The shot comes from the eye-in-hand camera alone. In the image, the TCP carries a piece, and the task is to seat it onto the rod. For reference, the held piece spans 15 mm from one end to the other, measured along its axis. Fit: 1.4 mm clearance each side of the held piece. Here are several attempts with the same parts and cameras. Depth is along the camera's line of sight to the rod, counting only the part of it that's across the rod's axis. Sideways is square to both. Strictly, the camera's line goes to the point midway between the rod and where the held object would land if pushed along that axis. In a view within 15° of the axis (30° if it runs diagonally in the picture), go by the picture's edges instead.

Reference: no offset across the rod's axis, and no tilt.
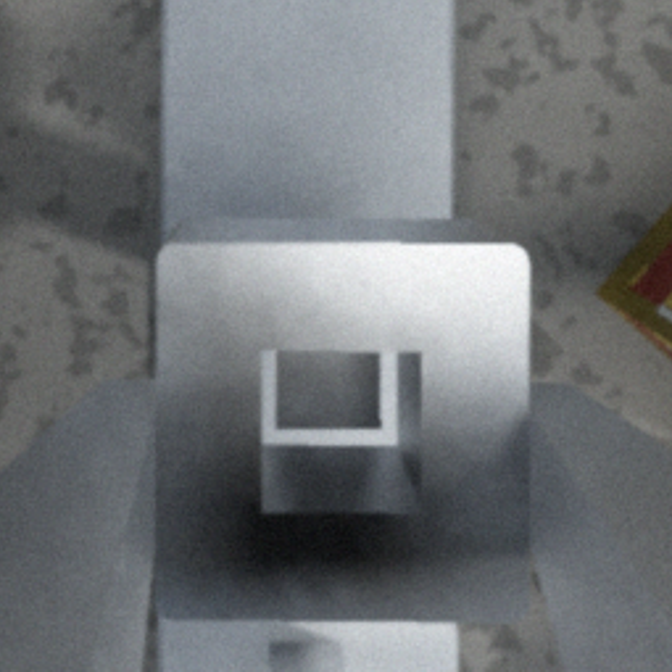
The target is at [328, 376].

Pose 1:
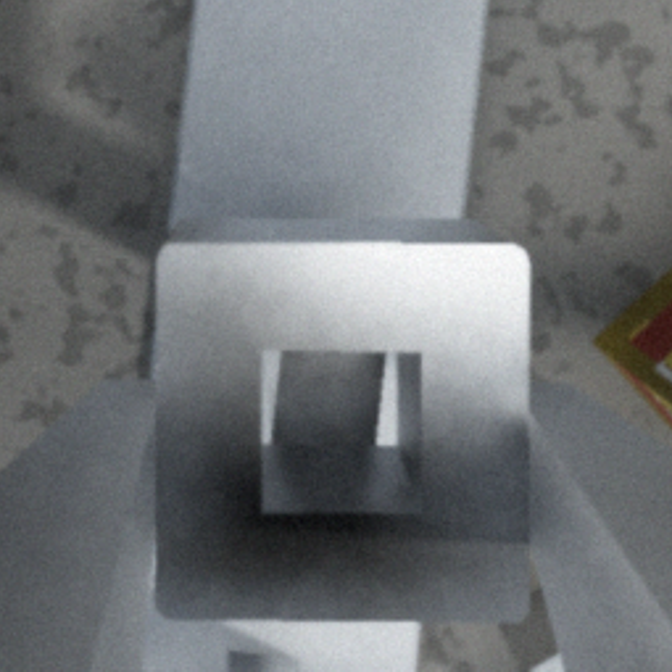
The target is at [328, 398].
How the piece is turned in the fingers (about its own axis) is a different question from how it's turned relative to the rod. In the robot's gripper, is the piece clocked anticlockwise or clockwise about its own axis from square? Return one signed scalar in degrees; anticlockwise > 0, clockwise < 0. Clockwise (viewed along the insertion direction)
0
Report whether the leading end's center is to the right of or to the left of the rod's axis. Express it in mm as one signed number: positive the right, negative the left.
0
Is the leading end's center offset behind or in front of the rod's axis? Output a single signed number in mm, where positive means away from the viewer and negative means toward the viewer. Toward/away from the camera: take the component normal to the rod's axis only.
-2
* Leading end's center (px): [328, 376]

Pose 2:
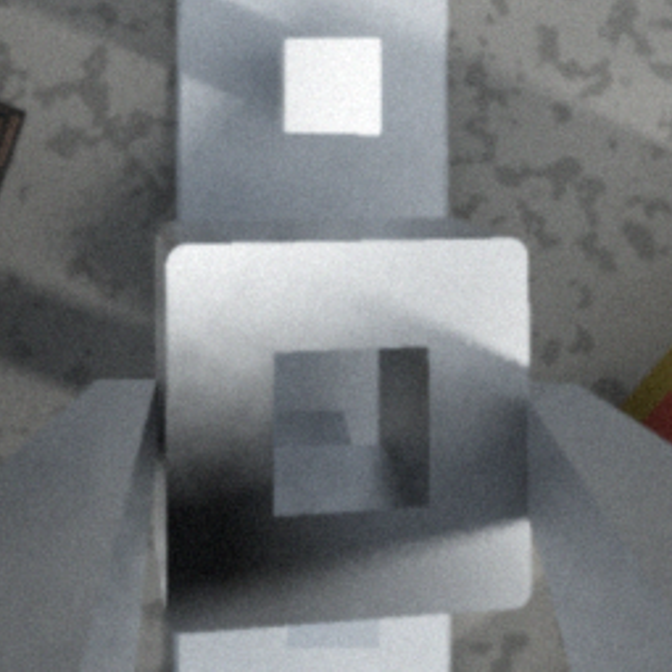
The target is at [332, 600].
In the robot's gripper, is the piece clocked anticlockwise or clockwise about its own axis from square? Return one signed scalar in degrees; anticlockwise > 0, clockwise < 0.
0
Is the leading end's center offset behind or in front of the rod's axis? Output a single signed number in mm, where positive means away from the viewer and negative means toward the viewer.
-28
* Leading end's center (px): [312, 377]

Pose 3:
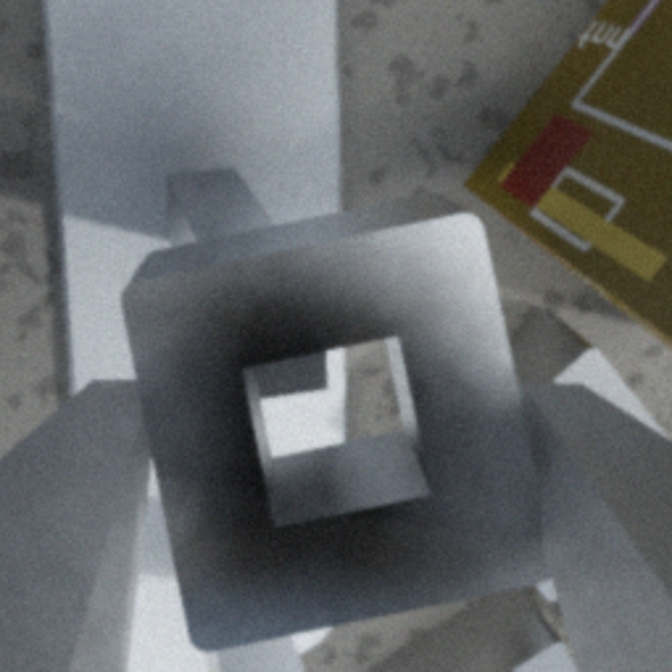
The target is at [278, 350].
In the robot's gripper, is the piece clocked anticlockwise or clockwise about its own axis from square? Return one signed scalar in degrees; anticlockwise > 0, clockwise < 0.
12
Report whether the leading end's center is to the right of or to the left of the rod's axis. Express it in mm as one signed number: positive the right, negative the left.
3
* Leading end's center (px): [324, 376]

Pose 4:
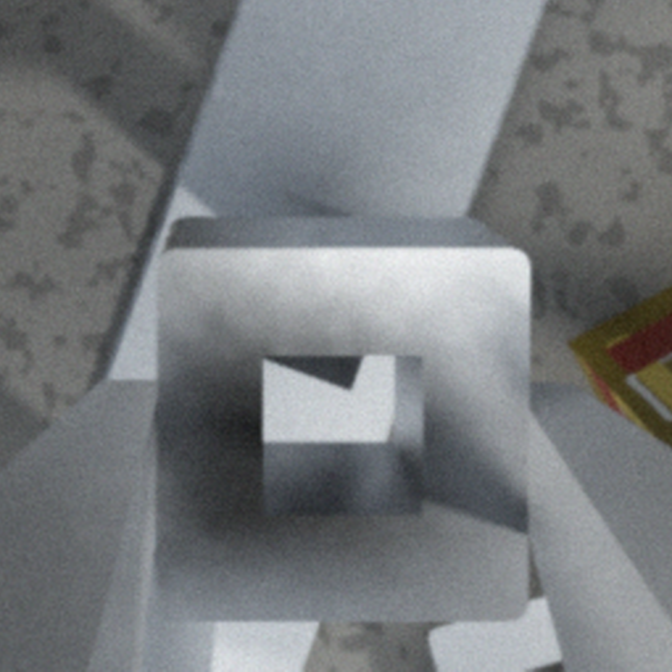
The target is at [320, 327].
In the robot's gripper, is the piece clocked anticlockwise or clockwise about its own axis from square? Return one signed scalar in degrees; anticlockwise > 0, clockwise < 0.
0
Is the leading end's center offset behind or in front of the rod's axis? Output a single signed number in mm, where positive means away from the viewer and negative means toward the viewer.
3
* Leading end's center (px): [326, 373]

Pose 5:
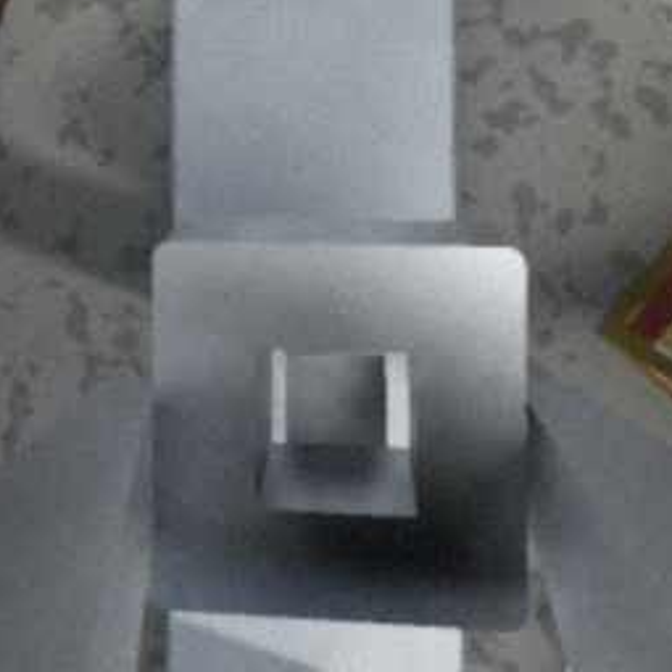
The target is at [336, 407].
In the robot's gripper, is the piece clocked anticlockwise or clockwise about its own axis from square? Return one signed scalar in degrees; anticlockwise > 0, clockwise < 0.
0
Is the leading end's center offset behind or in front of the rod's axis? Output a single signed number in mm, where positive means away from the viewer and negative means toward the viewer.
-4
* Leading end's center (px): [339, 376]

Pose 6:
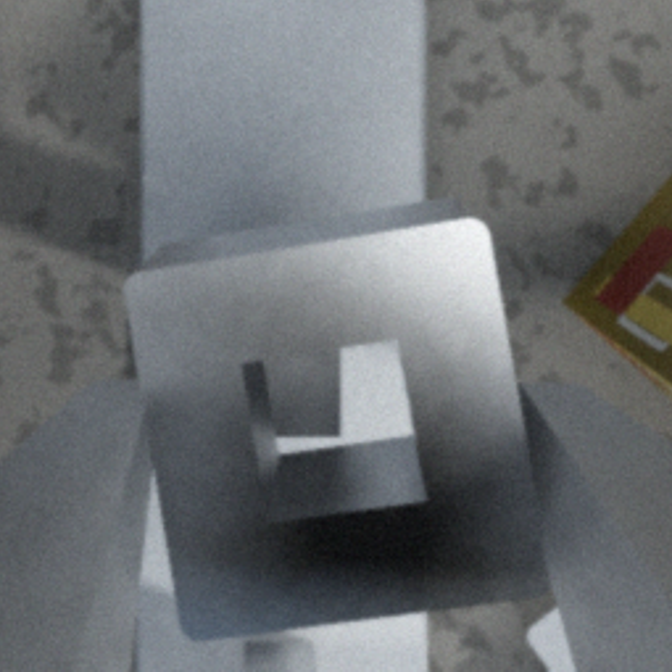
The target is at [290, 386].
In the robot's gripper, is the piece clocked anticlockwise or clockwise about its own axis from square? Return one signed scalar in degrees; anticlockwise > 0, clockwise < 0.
10
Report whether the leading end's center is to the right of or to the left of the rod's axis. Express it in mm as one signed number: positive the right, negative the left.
4
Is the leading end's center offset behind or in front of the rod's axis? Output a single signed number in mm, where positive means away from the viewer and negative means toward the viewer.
-1
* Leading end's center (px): [333, 376]

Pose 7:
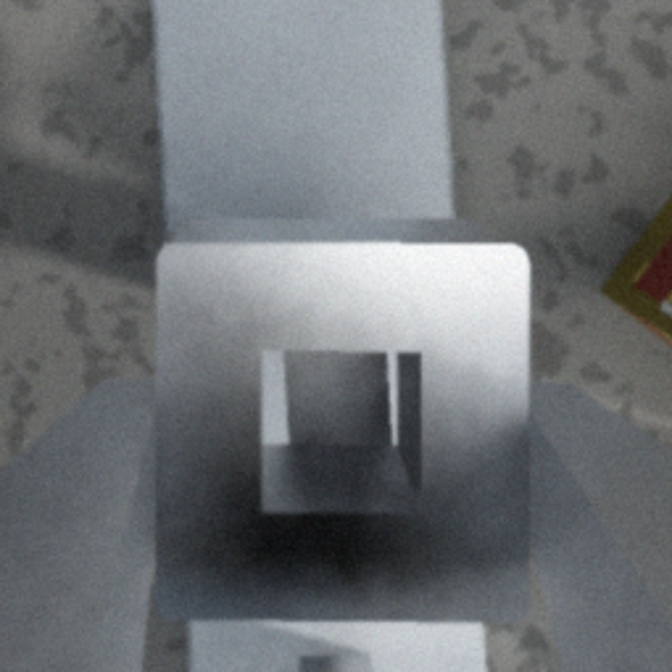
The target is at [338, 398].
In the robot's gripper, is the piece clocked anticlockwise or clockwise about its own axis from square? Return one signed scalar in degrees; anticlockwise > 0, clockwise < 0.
0
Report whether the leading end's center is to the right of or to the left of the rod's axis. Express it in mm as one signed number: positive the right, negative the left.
0
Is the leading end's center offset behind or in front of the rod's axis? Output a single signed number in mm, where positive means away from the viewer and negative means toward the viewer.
-3
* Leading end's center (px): [328, 376]
